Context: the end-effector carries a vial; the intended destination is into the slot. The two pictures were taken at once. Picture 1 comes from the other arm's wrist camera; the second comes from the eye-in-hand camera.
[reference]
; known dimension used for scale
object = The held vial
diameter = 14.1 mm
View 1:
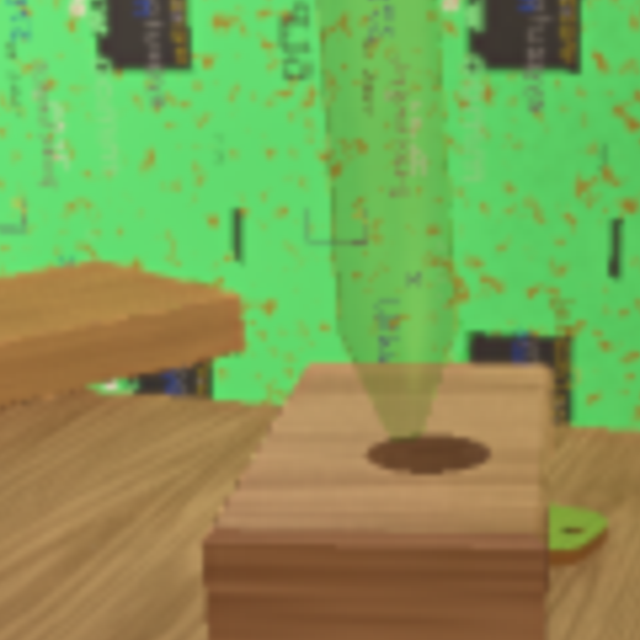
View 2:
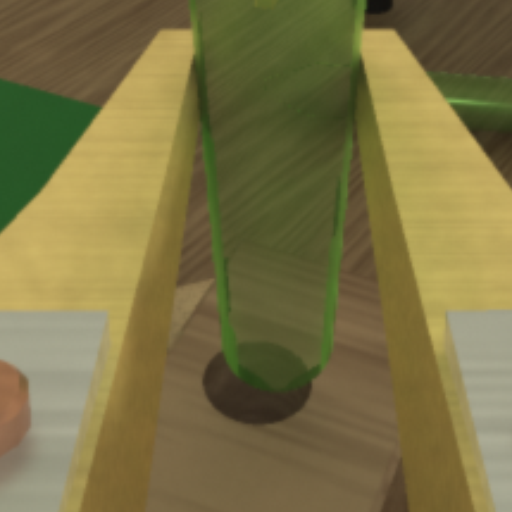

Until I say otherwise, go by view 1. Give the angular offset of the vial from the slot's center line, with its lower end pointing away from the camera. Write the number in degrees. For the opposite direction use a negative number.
-21
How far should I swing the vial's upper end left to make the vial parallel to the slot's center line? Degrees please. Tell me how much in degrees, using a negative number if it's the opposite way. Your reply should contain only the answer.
-3
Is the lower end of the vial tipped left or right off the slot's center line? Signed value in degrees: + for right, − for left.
3
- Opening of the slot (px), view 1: (428, 453)
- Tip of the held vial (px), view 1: (405, 438)
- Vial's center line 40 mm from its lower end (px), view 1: (383, 94)
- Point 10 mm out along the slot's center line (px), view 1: (427, 370)
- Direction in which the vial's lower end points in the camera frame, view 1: [0.06, 1.00, 0.03]
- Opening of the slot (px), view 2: (257, 381)
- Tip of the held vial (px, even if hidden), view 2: (277, 376)
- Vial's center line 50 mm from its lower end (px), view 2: (277, 183)
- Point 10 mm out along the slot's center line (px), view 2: (260, 328)
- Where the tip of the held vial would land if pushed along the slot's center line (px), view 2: (276, 386)
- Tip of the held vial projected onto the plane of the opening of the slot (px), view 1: (405, 454)
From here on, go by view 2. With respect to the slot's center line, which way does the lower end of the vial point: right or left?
Right
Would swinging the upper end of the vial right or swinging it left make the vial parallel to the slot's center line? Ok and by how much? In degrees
Right, 2°
